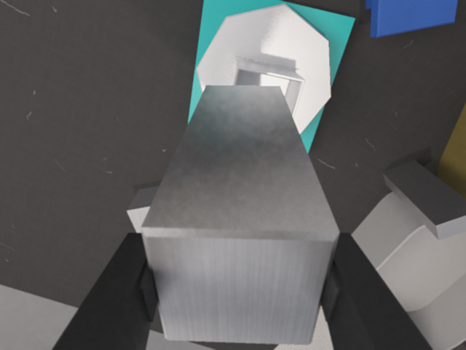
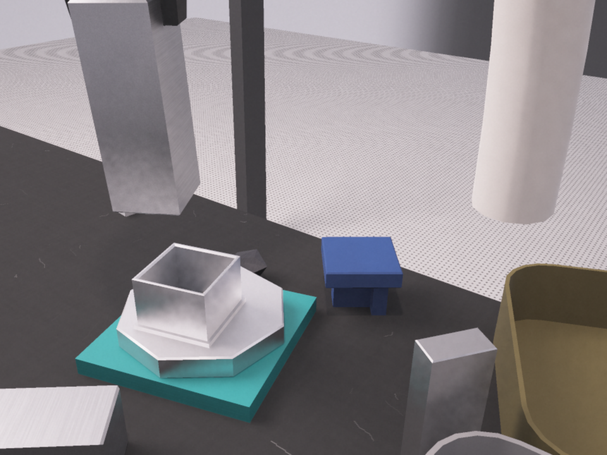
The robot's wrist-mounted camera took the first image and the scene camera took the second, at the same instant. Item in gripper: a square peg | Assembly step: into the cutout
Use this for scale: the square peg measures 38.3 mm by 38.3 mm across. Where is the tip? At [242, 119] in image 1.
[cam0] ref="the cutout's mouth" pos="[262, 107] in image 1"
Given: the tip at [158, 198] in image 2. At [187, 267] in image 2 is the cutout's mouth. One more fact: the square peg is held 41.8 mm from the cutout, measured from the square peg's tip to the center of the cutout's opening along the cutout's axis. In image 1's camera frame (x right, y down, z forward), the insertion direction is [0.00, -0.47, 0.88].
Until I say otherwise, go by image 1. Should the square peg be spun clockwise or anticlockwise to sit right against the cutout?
clockwise
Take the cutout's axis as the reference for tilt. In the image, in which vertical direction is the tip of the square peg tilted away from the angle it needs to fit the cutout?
Up
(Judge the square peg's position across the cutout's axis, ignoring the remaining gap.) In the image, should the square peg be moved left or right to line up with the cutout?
Right
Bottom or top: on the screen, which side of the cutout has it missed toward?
top
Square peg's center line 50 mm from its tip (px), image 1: [241, 163]
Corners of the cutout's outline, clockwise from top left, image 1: [239, 69], [301, 82], [283, 140], [227, 130]
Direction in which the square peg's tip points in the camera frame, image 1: [0.04, -0.52, 0.85]
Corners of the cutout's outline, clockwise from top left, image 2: [137, 277], [175, 244], [234, 256], [202, 292]
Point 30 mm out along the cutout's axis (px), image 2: [183, 222]
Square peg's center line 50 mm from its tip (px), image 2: [144, 115]
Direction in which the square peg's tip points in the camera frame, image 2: [0.02, 0.86, 0.51]
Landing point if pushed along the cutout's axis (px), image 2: [165, 261]
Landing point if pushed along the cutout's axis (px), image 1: [240, 101]
